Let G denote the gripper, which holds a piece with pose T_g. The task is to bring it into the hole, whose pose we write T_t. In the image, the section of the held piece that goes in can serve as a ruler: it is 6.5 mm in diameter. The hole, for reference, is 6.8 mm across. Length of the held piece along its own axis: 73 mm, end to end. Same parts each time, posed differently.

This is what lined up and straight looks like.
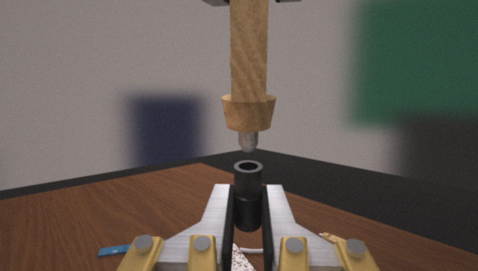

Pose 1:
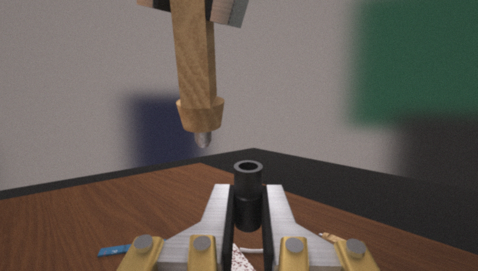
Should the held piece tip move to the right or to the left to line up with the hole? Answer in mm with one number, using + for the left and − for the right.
-15.9
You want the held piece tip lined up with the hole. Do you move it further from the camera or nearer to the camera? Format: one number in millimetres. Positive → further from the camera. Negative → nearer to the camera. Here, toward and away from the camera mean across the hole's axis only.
-14.2
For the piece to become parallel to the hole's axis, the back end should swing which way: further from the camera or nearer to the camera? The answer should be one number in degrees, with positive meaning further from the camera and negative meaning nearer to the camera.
+6

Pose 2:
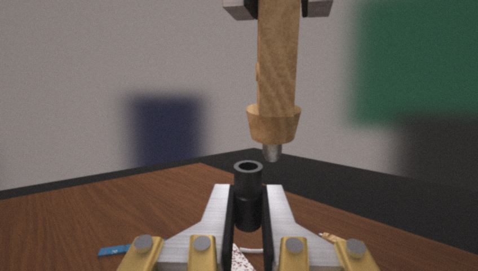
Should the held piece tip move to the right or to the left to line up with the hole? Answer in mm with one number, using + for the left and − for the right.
+7.9
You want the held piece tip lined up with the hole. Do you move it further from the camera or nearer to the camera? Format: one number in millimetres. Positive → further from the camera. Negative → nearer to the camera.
-1.0
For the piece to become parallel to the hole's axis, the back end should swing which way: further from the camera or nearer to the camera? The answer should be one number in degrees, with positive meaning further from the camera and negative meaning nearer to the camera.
+4
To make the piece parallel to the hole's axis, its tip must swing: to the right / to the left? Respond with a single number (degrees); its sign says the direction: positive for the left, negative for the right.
0

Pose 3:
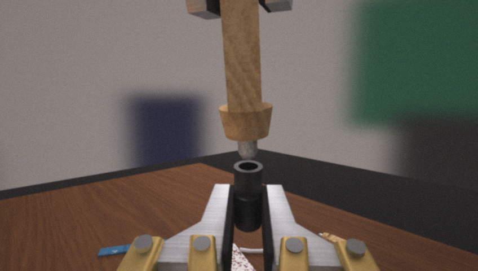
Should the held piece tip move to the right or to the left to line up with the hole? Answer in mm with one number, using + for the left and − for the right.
0.0
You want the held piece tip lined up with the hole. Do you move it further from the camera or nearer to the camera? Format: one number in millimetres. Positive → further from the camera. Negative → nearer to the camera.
0.0
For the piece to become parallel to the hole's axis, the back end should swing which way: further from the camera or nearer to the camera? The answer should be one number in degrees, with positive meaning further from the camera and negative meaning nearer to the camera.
-1
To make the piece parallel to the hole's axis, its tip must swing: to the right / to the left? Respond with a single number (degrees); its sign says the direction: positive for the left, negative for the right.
+3

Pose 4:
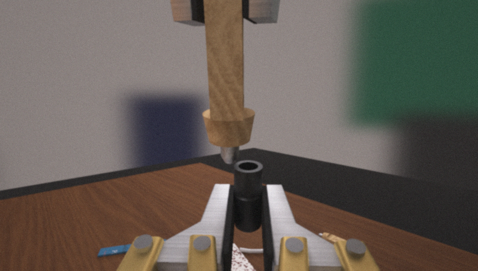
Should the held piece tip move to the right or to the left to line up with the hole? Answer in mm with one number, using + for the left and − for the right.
-6.2
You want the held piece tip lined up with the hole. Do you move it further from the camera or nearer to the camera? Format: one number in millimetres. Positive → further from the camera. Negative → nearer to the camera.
-3.5
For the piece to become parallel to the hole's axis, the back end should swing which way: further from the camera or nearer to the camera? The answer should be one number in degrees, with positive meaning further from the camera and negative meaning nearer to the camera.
+3
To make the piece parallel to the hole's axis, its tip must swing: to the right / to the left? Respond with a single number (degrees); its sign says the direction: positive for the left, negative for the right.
0

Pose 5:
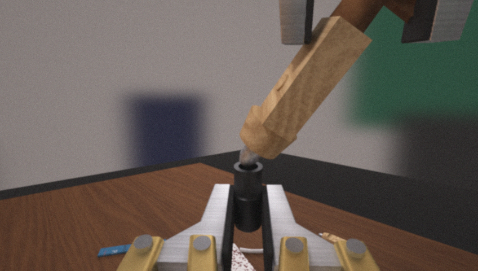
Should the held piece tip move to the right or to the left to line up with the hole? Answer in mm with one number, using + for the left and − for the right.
-1.4
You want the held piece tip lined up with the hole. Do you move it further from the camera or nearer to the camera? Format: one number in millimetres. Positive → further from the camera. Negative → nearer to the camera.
0.0
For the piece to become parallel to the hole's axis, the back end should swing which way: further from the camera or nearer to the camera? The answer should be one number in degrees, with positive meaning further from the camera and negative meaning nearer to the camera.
+8
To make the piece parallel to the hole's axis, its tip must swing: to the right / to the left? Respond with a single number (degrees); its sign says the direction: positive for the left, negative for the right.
-32

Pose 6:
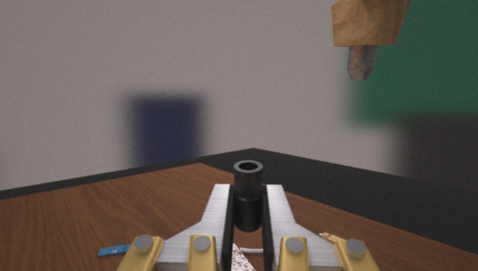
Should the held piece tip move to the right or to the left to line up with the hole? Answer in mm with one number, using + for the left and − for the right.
+30.3
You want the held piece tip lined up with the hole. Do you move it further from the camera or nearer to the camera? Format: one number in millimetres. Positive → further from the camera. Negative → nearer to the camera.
+3.4
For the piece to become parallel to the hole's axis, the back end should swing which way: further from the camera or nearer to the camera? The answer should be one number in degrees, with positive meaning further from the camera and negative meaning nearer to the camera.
+1
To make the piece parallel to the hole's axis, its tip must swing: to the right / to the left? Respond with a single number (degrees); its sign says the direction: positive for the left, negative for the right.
0

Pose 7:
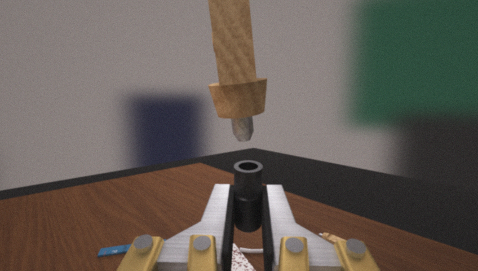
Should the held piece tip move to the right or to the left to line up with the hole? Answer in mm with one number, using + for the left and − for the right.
-1.3
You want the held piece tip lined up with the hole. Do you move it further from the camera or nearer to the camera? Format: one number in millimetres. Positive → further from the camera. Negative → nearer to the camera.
+4.6
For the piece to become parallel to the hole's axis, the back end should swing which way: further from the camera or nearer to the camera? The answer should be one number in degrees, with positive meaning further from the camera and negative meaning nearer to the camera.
-2
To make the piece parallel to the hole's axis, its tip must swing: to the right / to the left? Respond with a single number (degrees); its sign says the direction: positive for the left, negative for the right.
+6
